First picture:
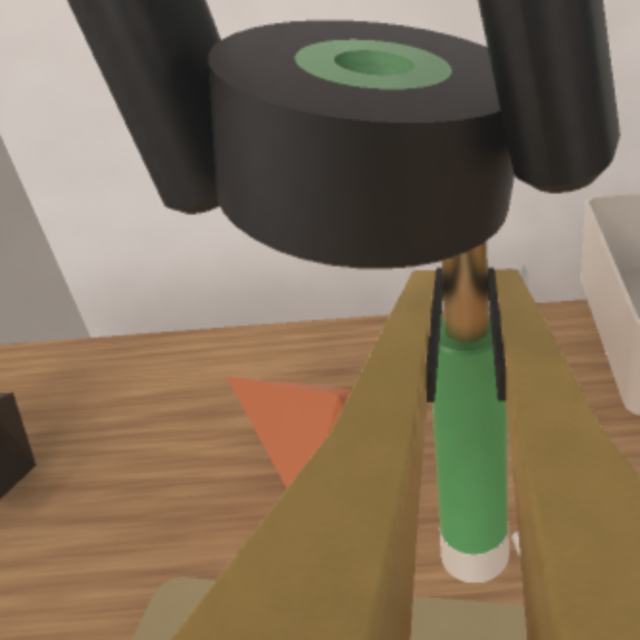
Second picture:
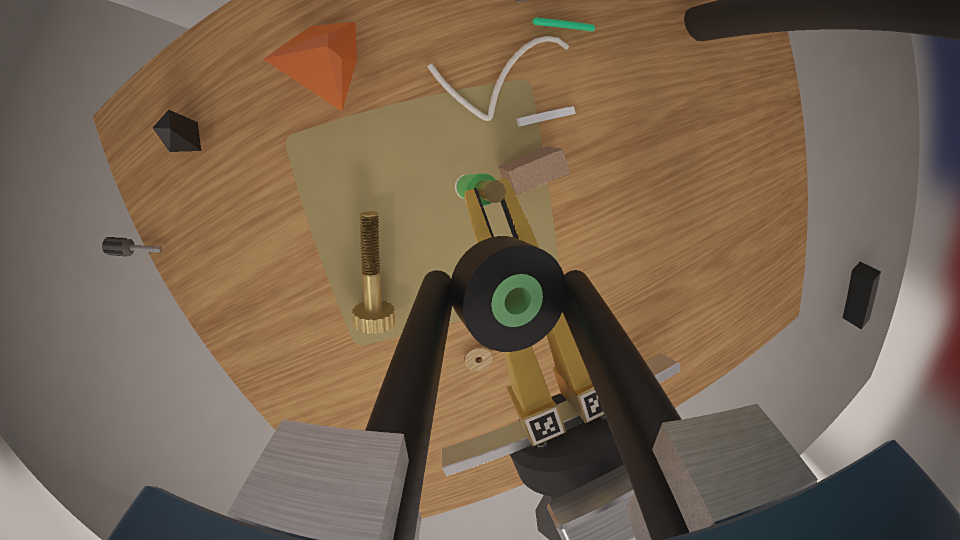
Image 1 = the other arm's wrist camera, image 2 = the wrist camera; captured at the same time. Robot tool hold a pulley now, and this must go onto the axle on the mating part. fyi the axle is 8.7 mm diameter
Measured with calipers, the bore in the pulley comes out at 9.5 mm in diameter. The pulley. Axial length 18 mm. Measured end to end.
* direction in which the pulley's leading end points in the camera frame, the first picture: [-0.11, 0.86, 0.49]

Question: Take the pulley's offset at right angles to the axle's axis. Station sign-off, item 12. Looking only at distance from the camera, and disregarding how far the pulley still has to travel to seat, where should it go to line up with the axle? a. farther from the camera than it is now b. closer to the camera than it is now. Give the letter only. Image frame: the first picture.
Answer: a

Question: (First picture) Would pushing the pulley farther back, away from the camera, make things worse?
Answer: No
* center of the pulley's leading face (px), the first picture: x=366, y=193
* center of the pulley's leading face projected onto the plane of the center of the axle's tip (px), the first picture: x=375, y=286

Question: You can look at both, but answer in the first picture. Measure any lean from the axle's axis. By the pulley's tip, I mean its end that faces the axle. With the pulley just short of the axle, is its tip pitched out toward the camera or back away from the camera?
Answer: Back away from the camera

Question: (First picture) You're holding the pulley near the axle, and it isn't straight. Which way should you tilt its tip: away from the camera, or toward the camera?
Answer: toward

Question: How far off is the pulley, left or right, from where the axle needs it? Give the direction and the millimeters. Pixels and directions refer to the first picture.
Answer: 14.4 mm left

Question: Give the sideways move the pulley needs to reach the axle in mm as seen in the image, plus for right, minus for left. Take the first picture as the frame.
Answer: +14.4 mm
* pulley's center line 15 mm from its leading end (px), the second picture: x=514, y=298
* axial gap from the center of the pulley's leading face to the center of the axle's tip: 14.1 mm

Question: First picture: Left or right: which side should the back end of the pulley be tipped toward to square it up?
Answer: Left

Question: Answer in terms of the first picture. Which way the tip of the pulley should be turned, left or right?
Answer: It should be turned to the right.
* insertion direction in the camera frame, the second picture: [-0.16, -0.21, 0.96]
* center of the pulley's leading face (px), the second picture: x=498, y=285
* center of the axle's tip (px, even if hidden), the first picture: x=462, y=196
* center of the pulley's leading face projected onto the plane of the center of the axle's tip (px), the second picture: x=491, y=275
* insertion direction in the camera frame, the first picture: [0.04, 0.90, 0.43]
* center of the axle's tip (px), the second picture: x=495, y=191
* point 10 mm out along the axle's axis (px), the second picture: x=500, y=192
